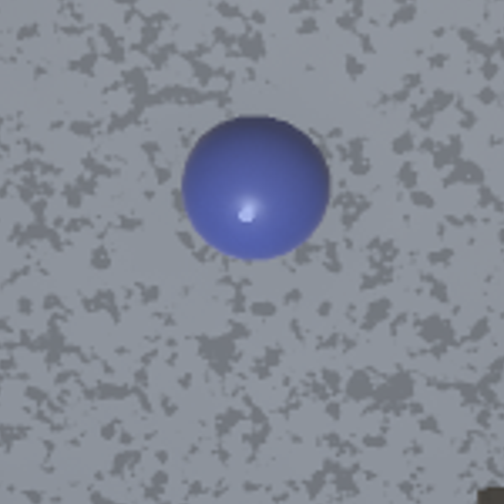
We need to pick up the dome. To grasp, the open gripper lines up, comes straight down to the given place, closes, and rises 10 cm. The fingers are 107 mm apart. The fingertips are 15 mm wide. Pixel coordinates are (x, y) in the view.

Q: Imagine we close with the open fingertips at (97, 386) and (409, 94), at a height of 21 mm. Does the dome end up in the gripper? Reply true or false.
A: false
